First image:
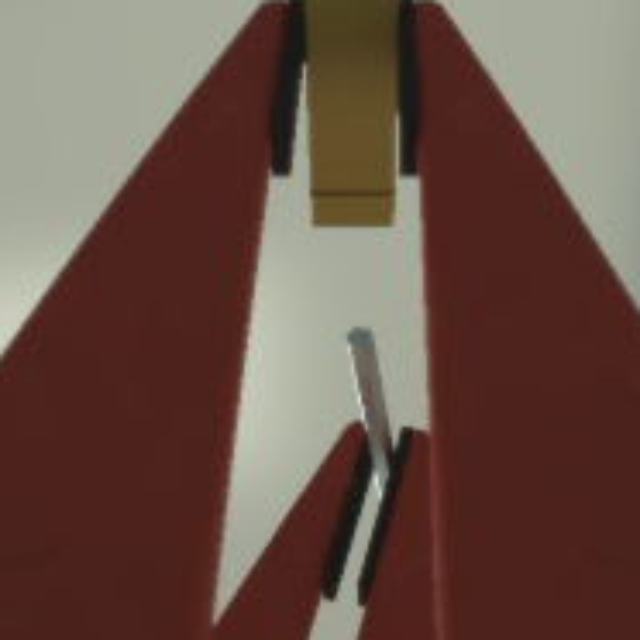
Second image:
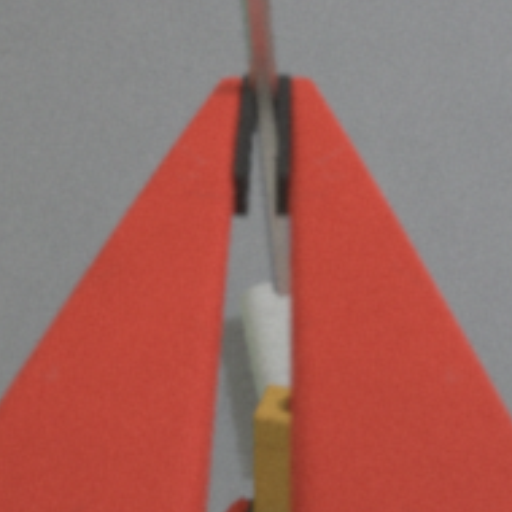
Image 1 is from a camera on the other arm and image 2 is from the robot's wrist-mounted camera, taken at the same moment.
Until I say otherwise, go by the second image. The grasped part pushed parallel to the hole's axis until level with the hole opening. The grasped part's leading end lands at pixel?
(282, 411)

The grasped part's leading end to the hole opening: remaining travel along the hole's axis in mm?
23 mm

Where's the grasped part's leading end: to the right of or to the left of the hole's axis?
left

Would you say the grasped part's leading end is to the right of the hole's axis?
no

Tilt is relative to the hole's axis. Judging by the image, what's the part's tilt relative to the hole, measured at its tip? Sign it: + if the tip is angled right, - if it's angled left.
6°

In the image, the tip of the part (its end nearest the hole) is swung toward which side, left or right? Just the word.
right

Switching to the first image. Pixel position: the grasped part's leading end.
(359, 336)

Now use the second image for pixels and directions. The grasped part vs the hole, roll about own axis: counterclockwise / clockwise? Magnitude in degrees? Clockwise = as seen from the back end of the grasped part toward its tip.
Can't tell exactly from this view: probably between 12 deg clockwise and 24 deg counterclockwise. I'd look again from closer, or from another side.

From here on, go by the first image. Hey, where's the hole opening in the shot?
(352, 201)

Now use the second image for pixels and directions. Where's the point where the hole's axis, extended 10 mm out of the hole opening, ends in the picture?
(291, 354)

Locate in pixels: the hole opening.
(290, 404)

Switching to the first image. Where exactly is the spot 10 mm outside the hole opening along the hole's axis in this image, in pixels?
(353, 257)

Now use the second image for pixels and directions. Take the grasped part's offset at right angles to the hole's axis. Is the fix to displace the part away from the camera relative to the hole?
Yes

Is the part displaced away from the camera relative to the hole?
No

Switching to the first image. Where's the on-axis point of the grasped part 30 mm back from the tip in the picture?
(384, 461)

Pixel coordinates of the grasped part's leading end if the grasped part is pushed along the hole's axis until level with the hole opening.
(358, 214)

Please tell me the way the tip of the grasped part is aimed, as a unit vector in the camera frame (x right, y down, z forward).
[-0.11, -0.78, -0.61]

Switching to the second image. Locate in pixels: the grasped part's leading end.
(285, 291)

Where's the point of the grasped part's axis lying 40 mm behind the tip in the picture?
(258, 35)

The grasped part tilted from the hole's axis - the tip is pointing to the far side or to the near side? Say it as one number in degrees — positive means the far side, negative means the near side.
-2

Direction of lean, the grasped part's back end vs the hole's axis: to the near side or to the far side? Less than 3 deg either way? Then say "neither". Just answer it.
neither
